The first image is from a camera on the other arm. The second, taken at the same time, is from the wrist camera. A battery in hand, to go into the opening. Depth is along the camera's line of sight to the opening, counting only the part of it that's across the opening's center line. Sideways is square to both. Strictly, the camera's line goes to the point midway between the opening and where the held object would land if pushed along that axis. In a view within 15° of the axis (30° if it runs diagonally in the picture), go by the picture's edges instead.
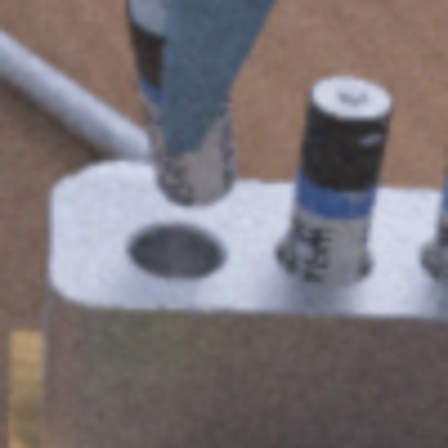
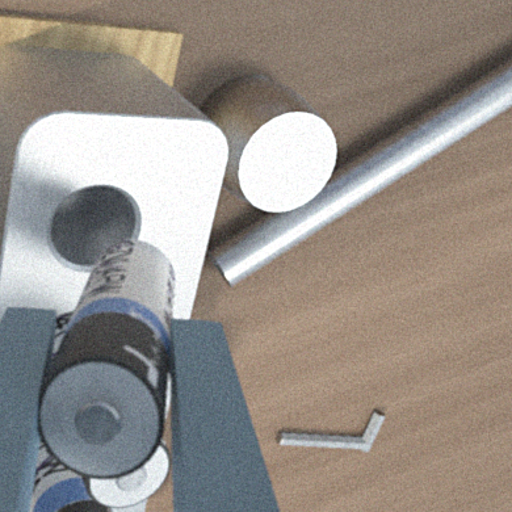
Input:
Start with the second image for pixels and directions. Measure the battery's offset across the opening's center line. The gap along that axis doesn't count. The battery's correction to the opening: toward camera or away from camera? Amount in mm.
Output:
Toward camera, 3 mm.
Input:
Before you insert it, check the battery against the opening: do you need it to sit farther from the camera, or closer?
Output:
Closer
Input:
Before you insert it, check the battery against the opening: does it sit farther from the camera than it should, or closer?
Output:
Farther
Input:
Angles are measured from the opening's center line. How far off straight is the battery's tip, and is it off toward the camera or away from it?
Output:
26°, away from the camera
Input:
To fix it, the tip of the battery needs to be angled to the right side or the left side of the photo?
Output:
It needs to be angled to the left side.
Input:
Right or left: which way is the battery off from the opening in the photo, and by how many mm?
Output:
Right, 1 mm
